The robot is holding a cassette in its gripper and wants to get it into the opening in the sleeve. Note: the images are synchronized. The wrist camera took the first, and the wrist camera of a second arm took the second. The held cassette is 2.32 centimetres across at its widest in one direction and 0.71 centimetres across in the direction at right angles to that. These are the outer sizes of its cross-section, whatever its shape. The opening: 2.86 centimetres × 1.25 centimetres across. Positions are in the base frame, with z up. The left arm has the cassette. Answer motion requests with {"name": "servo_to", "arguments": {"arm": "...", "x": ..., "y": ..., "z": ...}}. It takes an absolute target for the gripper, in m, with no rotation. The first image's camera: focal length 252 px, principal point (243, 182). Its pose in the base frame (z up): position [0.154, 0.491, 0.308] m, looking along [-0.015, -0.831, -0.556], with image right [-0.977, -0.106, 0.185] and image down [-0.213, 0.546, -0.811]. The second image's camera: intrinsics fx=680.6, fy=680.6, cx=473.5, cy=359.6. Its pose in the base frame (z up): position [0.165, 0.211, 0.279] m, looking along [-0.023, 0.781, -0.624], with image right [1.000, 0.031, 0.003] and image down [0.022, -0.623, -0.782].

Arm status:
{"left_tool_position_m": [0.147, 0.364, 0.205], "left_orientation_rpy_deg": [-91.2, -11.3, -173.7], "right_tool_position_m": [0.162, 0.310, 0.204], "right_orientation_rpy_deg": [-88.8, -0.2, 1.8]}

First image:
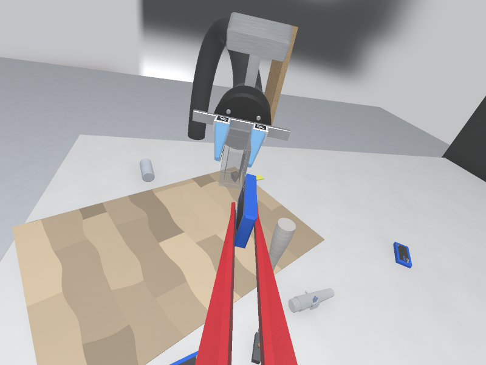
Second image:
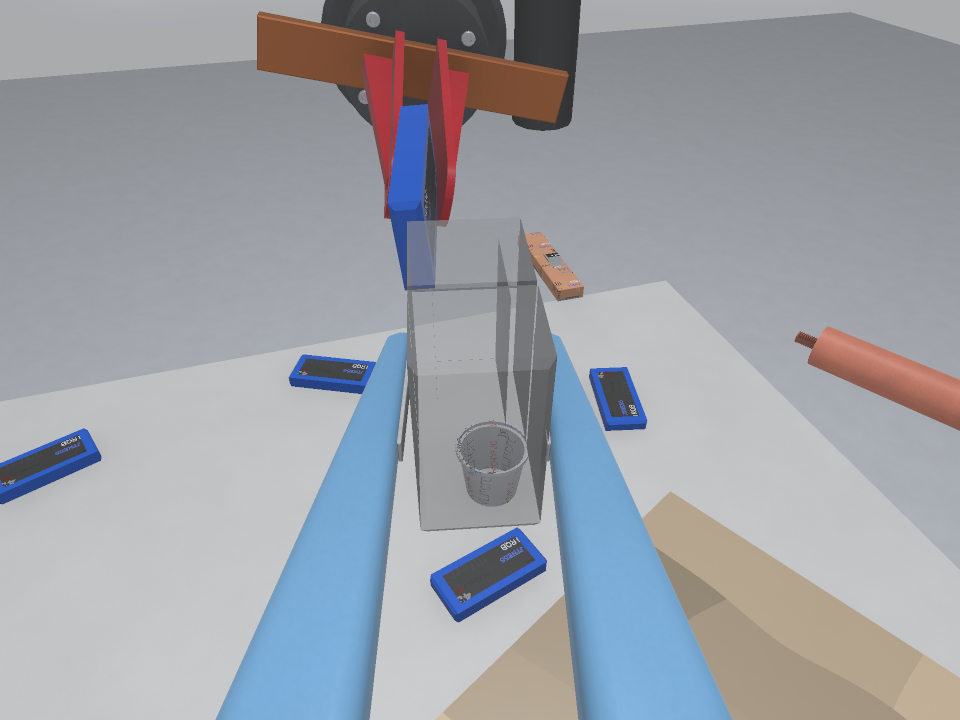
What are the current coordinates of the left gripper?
[0.147, 0.364, 0.205]
